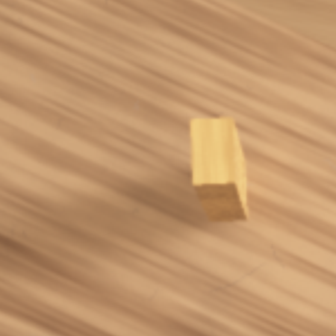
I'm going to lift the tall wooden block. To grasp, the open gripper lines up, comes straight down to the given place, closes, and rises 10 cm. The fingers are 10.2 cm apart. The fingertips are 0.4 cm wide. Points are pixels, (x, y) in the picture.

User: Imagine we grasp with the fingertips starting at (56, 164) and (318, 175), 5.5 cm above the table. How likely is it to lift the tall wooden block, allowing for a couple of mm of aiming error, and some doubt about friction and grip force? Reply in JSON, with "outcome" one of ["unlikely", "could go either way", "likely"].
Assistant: {"outcome": "likely"}
